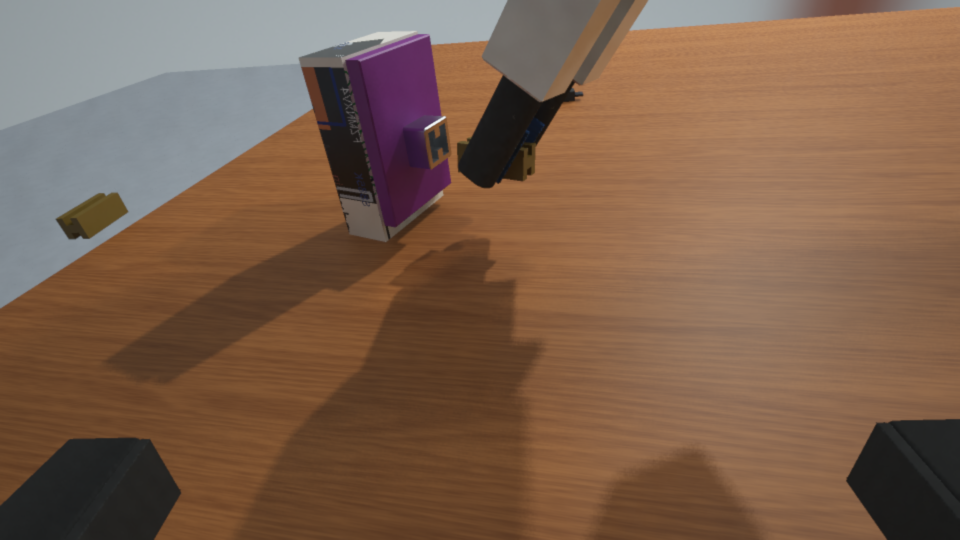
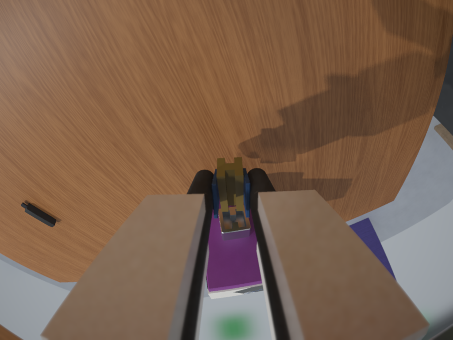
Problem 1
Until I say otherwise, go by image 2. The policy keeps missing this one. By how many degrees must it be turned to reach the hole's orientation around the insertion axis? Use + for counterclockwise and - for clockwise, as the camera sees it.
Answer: 7.8°

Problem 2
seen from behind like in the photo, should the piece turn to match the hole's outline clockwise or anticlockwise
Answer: anticlockwise

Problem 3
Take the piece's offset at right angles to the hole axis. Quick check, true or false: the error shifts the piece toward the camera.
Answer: False

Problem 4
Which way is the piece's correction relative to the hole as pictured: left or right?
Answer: Right

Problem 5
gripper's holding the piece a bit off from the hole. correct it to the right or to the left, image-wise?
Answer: to the right
